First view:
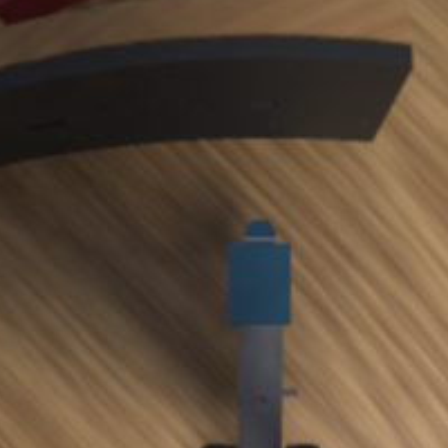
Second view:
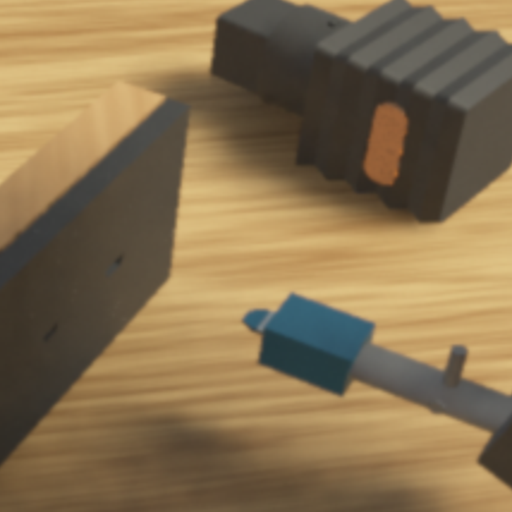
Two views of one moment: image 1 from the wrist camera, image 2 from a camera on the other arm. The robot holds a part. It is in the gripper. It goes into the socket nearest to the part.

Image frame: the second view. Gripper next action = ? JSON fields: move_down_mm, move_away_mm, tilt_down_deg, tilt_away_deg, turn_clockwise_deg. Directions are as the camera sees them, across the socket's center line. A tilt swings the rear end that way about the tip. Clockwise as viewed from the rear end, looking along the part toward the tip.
{"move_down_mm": 0.0, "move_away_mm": 0.0, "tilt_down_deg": 0, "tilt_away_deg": 0, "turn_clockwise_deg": 0}
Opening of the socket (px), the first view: (260, 105)
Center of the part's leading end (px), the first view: (260, 220)
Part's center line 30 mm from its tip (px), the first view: (260, 390)
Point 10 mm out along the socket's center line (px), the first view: (260, 154)
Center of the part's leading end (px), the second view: (244, 316)
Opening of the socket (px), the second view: (114, 266)
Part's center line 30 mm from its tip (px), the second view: (434, 388)
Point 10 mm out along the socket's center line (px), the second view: (171, 288)
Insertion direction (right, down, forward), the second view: [-0.85, -0.34, 0.40]
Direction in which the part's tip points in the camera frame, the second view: [-0.85, -0.34, 0.40]
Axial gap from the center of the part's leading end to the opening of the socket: 22.6 mm
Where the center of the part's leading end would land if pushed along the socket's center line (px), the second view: (114, 266)
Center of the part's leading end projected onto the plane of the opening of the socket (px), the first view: (260, 105)
